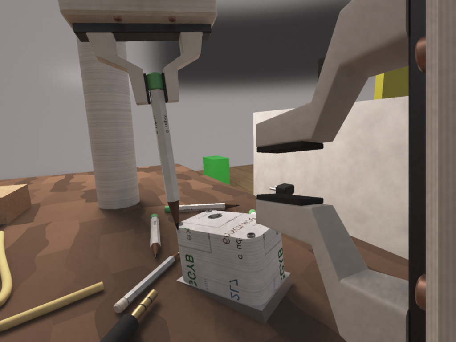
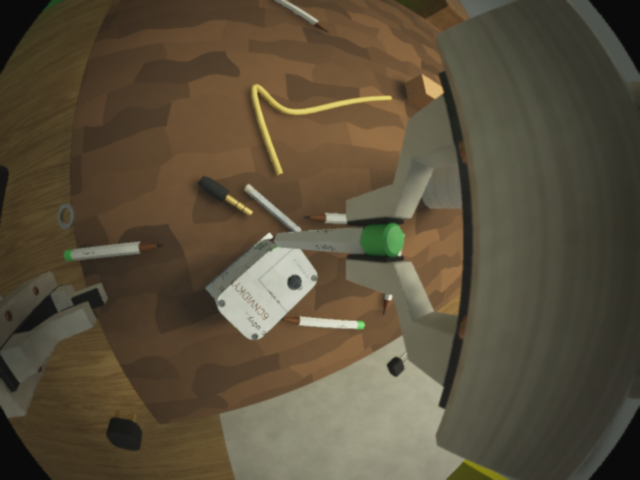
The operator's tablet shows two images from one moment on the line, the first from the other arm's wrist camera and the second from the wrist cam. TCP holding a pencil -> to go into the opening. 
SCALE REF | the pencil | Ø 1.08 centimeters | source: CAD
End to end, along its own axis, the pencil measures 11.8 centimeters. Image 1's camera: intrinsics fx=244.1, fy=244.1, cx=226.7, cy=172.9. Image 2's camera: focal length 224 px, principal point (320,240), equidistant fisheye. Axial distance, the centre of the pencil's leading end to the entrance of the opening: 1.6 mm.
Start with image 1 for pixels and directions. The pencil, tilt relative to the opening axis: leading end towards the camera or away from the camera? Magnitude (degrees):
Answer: 0 deg

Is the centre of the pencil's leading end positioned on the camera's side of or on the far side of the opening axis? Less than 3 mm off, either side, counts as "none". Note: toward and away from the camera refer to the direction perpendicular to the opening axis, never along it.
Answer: camera's side

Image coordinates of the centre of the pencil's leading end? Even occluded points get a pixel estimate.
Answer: (177,229)

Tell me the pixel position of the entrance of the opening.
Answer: (215,216)

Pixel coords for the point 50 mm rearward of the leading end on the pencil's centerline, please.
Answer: (168,166)

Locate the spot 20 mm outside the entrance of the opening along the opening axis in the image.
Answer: (212,194)

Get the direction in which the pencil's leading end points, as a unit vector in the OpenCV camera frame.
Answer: [0.12, 0.98, 0.13]

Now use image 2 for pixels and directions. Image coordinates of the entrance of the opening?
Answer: (294,282)

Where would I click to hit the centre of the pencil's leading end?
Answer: (269,240)

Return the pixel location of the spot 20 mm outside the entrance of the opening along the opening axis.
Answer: (306,287)

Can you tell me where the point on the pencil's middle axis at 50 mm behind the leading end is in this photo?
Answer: (298,240)

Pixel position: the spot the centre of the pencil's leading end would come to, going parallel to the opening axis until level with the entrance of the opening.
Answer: (268,239)

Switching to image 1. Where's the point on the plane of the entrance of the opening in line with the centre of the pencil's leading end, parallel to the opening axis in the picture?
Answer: (178,231)

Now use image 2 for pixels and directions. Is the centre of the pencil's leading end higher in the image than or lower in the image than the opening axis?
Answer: higher

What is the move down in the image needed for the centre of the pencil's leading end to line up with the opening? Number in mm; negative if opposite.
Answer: +27.4
